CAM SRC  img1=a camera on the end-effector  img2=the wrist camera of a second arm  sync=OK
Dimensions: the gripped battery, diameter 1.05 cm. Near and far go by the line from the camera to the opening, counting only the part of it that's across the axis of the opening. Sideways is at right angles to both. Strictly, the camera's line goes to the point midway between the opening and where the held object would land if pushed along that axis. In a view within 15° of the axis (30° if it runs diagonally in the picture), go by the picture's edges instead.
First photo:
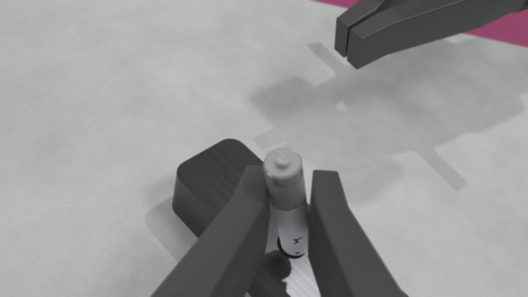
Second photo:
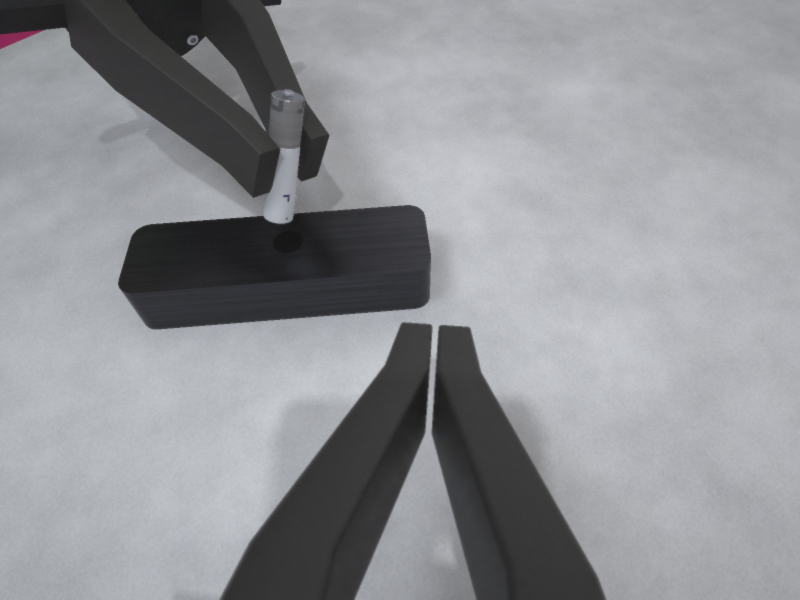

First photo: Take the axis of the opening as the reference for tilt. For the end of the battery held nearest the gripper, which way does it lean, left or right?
left
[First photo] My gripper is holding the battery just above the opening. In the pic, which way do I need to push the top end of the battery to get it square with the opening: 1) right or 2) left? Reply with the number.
1
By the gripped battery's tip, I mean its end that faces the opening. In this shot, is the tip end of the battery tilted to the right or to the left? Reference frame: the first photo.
It's tilted to the right.
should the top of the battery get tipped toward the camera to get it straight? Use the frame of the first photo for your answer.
no
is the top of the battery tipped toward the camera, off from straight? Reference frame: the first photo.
yes
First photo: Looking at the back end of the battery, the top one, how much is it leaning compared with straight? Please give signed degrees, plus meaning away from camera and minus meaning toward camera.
-12°
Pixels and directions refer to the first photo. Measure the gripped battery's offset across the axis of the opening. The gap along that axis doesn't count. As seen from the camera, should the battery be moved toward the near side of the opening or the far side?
far
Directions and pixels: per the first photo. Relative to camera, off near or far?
Near
